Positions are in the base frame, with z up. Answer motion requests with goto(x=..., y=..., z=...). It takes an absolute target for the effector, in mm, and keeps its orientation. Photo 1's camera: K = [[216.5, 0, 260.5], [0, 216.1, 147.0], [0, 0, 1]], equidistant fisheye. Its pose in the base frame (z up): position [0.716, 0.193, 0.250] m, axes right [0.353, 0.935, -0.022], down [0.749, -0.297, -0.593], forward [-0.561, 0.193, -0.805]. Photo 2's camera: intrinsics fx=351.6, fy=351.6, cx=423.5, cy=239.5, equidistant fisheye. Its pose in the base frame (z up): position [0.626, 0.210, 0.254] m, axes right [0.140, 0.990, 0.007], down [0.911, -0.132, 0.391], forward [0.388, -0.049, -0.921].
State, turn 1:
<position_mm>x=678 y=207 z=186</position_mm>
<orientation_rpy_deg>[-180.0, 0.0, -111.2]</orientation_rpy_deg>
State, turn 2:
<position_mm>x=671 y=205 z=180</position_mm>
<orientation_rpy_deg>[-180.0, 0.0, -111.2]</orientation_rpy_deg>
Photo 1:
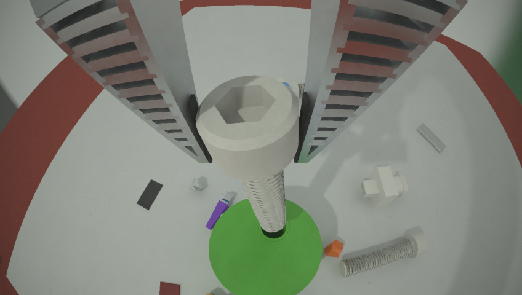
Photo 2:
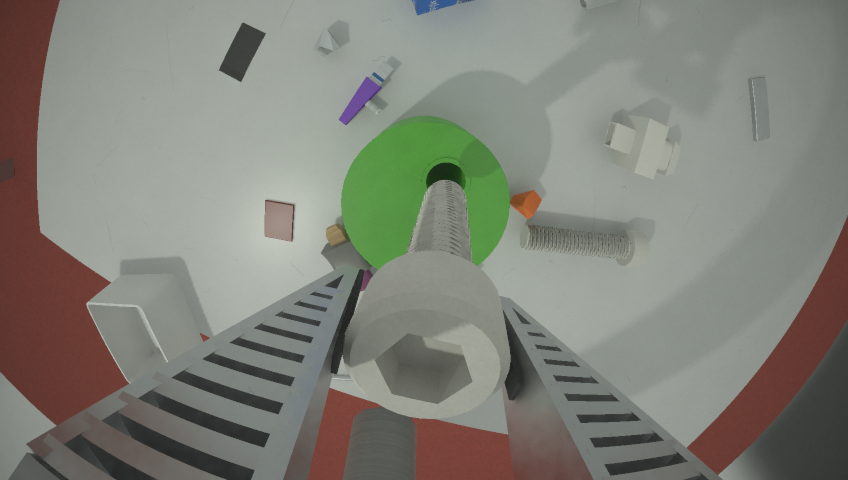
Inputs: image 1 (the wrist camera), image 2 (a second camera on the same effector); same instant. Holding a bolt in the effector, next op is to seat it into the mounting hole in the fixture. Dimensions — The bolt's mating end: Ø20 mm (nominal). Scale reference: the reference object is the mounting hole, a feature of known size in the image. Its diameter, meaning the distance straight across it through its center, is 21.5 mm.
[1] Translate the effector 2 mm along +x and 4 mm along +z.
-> goto(x=673, y=205, z=184)

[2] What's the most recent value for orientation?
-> [-180.0, 0.0, -111.2]

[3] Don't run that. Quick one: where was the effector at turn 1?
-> x=678 y=207 z=186

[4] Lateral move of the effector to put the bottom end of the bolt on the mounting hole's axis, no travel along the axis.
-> goto(x=669, y=207, z=180)
